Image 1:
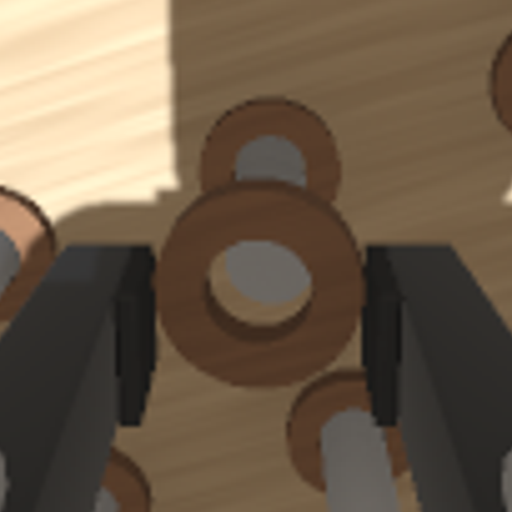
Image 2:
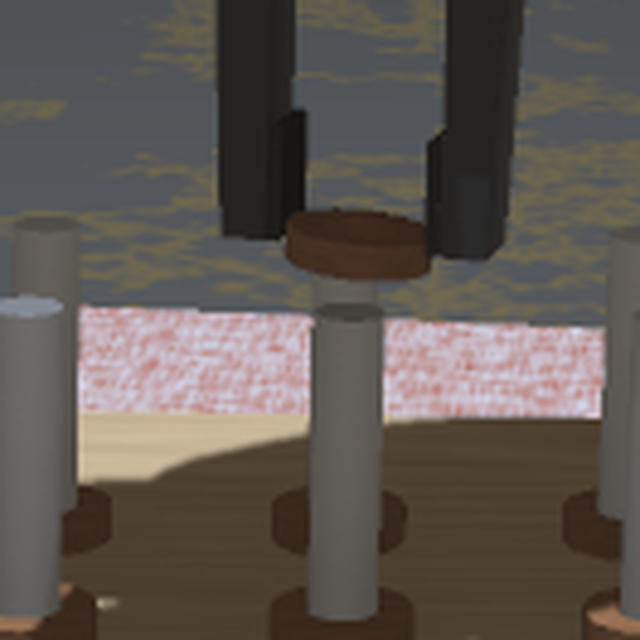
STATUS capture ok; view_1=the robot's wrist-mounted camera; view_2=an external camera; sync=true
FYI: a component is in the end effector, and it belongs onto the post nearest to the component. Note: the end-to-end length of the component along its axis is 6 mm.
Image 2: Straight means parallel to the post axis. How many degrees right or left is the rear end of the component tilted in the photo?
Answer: 4° right.
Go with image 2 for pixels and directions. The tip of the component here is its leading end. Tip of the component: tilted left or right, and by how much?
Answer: Left by 4°
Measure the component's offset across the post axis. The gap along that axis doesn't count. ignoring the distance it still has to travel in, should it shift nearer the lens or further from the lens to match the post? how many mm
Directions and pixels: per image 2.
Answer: further from the lens, 1 mm
